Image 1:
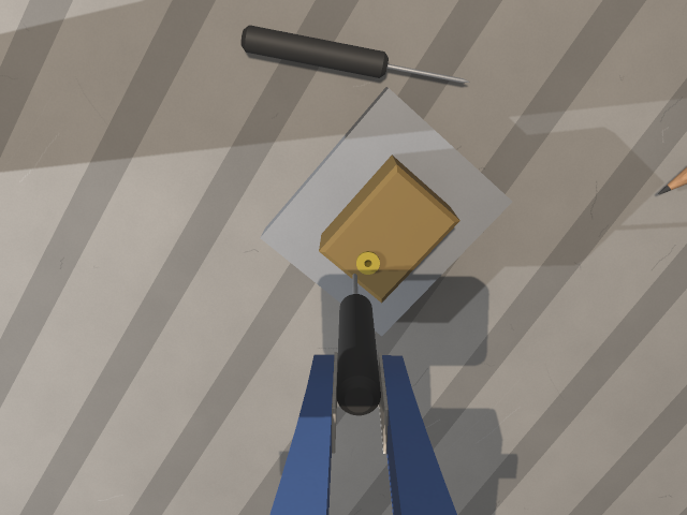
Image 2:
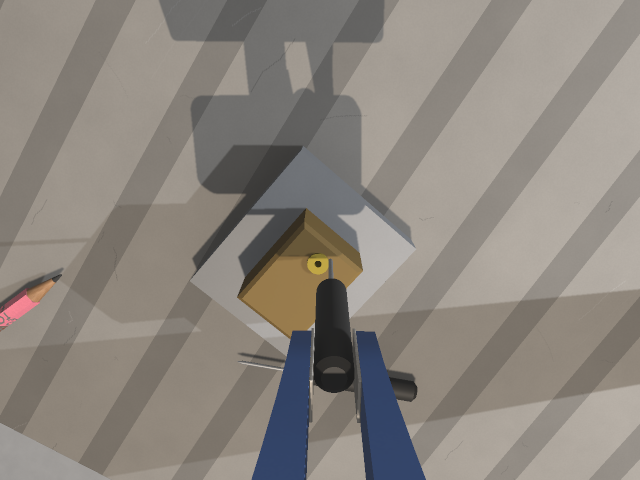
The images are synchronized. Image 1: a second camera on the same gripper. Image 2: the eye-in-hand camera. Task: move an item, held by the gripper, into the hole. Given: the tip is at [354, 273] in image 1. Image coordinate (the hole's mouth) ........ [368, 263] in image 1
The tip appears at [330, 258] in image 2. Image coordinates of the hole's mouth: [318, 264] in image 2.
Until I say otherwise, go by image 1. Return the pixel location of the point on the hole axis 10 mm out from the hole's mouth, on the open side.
[368, 271]
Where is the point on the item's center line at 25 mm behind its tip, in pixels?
[355, 296]
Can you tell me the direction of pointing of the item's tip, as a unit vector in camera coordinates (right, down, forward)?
[0.01, -0.29, 0.96]
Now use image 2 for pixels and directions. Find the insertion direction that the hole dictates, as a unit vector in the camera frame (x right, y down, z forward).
[0.01, -0.28, 0.96]
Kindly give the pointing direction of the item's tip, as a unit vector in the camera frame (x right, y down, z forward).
[0.01, -0.29, 0.96]
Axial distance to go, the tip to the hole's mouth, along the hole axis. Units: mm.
3 mm
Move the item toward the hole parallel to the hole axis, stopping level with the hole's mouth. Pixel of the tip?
[330, 256]
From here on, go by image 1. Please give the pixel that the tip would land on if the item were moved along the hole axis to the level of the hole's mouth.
[354, 271]
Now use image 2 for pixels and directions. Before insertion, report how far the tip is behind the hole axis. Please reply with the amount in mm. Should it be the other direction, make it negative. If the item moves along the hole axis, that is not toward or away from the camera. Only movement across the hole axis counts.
-3
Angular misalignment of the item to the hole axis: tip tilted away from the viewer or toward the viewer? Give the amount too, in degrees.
Toward, 1°
